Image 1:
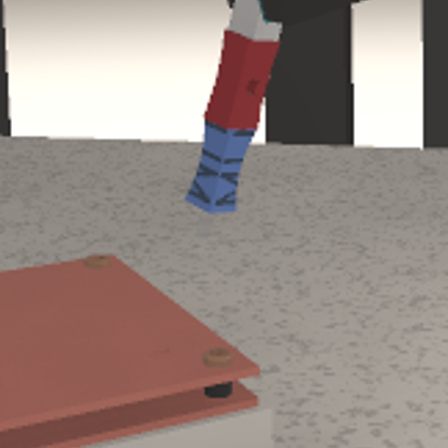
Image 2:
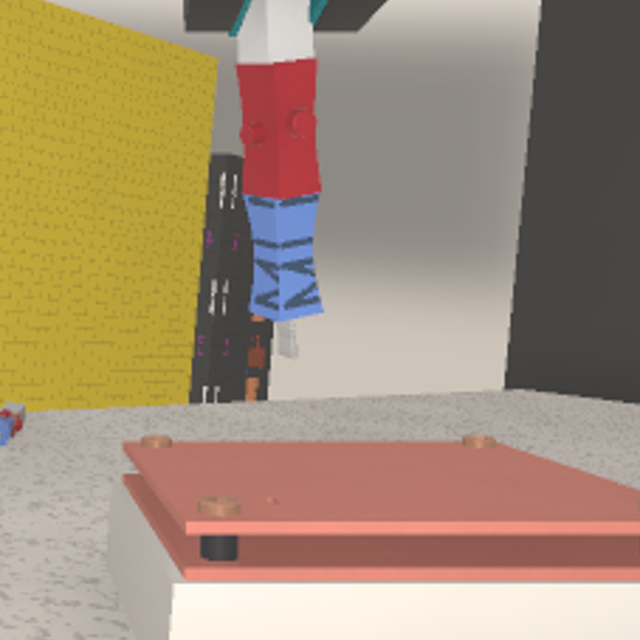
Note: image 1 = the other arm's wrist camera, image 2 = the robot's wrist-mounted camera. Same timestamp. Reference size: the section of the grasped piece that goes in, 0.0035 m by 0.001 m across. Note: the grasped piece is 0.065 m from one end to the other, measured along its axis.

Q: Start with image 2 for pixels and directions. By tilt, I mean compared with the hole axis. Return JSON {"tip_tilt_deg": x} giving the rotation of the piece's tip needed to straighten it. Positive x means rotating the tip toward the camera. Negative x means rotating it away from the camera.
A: {"tip_tilt_deg": 13}
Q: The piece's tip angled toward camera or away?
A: away
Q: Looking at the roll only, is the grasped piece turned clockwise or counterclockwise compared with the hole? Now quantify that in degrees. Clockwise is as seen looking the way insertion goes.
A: Hard to tell from this view: somewhere between 8° clockwise and 26° counterclockwise. I'd look again from closer, or from another side.
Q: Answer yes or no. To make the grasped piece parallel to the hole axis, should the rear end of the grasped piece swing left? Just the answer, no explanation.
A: No
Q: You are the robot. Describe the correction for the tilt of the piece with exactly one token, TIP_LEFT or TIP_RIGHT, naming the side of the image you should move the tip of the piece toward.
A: TIP_LEFT
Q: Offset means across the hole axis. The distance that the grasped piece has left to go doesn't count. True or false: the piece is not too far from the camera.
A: True
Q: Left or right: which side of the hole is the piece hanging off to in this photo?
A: right
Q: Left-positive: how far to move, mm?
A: 1.9 mm
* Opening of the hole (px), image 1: (160, 352)
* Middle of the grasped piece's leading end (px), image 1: (202, 236)
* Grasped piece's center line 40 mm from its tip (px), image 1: (255, 23)
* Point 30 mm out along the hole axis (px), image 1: (158, 193)
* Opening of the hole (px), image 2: (271, 500)
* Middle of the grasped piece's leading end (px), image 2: (287, 356)
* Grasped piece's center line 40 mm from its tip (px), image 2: (275, 43)
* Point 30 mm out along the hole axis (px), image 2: (273, 284)
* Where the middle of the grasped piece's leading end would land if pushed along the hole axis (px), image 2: (286, 513)
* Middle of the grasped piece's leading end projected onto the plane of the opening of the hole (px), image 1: (202, 344)
